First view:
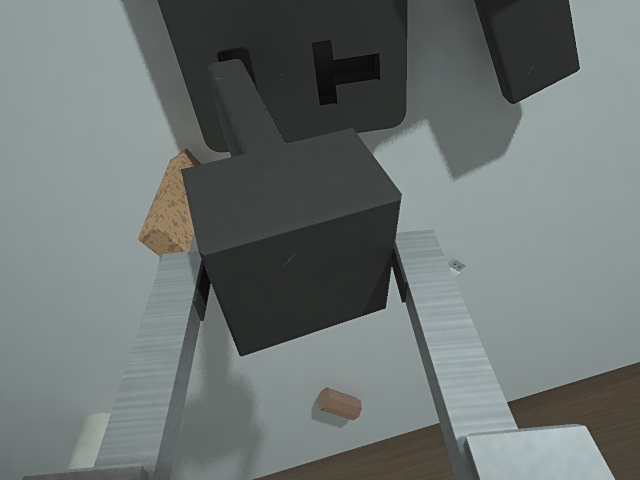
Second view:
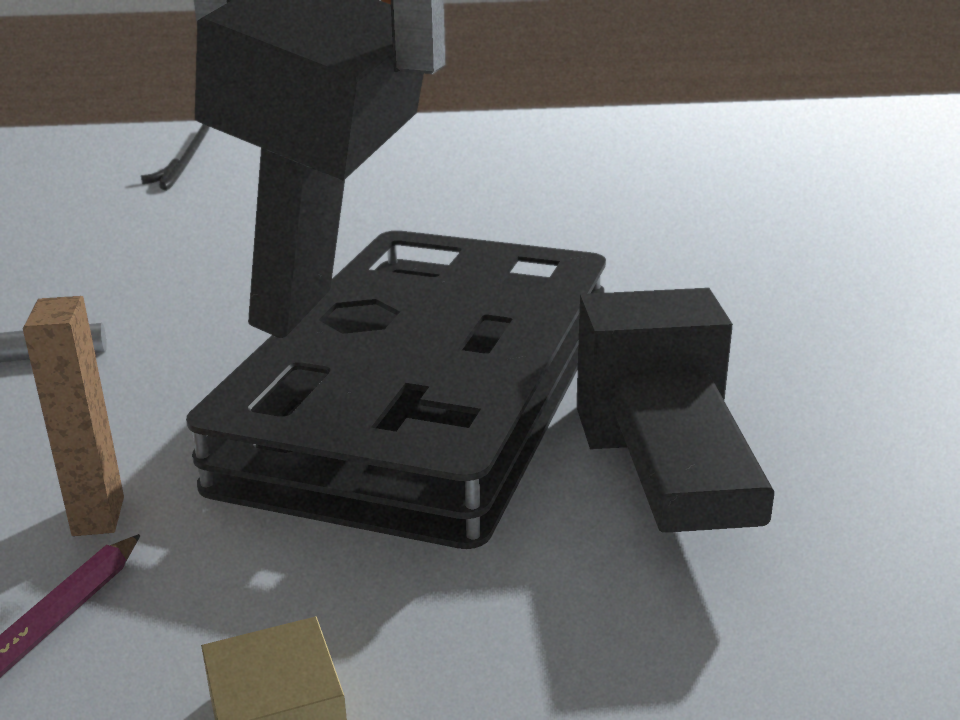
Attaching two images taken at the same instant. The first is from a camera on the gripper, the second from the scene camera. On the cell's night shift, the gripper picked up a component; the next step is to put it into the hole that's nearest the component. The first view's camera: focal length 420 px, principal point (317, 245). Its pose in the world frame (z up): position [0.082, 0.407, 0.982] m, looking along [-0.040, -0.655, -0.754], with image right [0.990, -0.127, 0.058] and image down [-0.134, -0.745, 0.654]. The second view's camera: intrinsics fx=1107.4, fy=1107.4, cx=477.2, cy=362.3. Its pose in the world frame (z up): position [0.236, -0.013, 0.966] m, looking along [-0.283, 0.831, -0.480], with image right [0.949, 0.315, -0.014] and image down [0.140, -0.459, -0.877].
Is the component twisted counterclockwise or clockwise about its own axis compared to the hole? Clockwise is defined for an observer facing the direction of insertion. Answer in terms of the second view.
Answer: Clockwise

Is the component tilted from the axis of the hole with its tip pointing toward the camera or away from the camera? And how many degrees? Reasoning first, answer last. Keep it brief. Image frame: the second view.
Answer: If it were straight, the component would be seen about 65° from end-on
It's seen about 51° from end-on
Its rear end leans 65 - 51 = 14° toward the camera, so its tip points away from the camera
=> 14° away

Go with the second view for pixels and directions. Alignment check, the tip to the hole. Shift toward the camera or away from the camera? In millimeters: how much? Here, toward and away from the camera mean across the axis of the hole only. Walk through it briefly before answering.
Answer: The second view: tip at (290, 306), hole at (290, 388)
The first view: tip at (232, 100), hole at (240, 88)
Let g be the gap along the axis, d the offset away from the second view's camera, and s the offset to the right in the second view
s ≈ 3.3 mm
In the second view it looks 31.7 mm out along the axis: 0.87 g + 0.49 d = 31.7
In the first view it looks -2.6 mm across the axis (right is positive): -0.82 d + 0.57 s = -2.6
Solving: g = 33.4 mm, d = 5.5 mm
=> 5.5 mm toward

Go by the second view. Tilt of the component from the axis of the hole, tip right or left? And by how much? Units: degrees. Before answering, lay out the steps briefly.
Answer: Tip at (290, 306)
50 mm back along its center line: (301, 198)
If it were straight, that would be at (277, 182)
The difference has a component of 22.0 px right
At about 2.79 px/mm, that's 22.0 / 2.79 = 7.9 mm
Its rear end leans asin(7.9 / 50) = 9° that way, so its tip points left
=> 9° left

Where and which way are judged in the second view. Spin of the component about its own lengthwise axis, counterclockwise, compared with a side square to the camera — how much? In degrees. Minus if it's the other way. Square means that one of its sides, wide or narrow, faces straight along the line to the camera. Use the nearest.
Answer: -26
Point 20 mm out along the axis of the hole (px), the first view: (237, 102)
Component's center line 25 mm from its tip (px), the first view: (243, 127)
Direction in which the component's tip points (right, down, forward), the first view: [-0.33, -0.70, 0.64]
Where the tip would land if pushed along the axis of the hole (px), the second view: (298, 380)
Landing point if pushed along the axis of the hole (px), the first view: (238, 76)

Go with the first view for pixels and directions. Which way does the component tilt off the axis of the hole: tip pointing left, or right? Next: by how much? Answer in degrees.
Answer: 17° left

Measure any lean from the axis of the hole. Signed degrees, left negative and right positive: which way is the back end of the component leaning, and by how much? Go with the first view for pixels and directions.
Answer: +17°

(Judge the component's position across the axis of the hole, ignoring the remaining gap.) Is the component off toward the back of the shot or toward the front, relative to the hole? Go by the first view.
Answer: Toward the front
